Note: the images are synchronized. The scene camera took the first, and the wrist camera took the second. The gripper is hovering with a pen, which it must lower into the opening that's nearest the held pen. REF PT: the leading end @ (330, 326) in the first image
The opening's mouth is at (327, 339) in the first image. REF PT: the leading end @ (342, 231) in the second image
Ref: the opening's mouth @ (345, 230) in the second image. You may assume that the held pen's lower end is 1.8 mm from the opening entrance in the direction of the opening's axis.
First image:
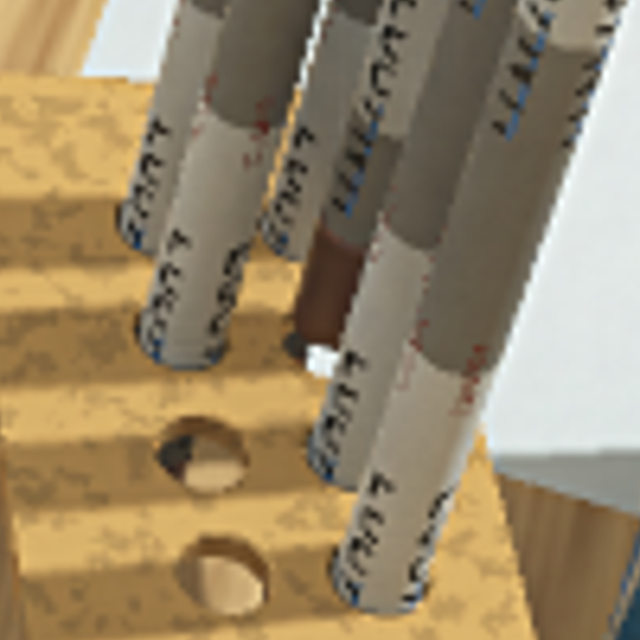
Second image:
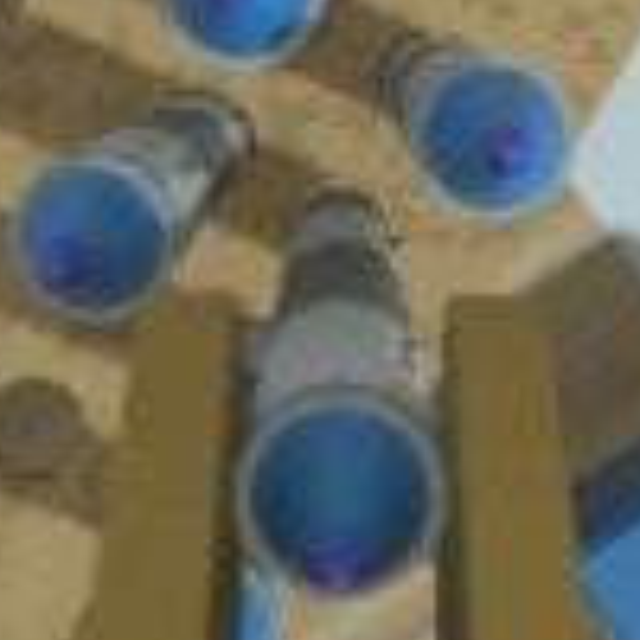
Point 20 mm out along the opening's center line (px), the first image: (376, 183)
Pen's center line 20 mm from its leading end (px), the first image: (379, 170)
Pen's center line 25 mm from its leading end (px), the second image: (342, 258)
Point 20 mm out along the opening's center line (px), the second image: (345, 250)
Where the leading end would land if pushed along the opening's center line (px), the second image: (342, 230)
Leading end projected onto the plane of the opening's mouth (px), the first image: (326, 340)
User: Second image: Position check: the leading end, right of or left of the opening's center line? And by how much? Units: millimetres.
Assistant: 0 mm
